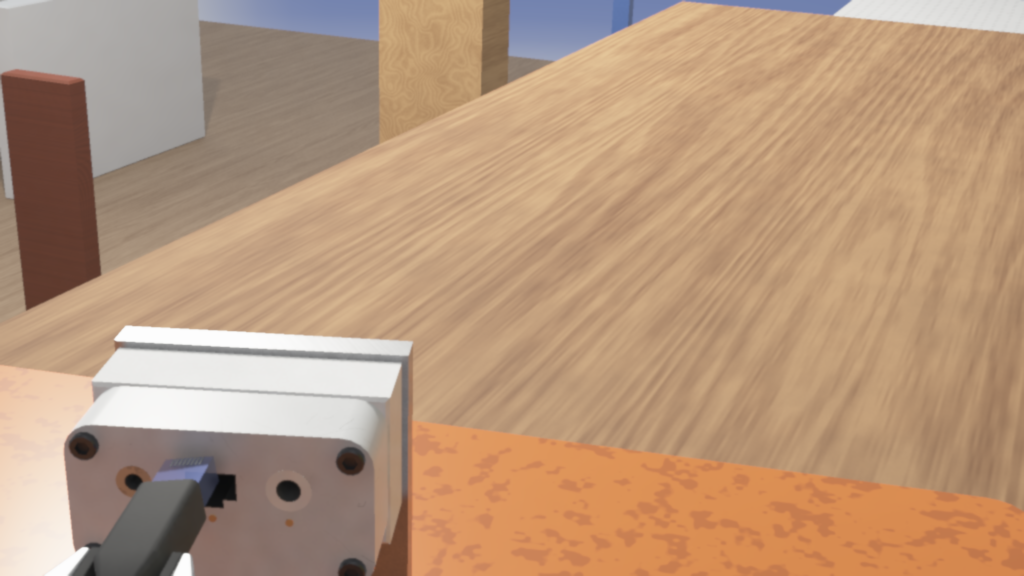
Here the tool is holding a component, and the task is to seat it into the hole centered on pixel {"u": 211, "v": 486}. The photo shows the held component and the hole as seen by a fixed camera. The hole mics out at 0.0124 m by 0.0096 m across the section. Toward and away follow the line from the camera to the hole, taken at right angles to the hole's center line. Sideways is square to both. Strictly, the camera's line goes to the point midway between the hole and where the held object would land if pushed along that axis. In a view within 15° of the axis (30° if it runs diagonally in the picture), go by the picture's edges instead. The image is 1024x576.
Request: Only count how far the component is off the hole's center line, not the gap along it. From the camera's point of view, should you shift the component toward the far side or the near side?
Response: The far side

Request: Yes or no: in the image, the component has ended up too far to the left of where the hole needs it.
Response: Yes

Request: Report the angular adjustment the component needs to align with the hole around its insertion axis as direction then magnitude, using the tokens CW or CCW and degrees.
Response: CW 8
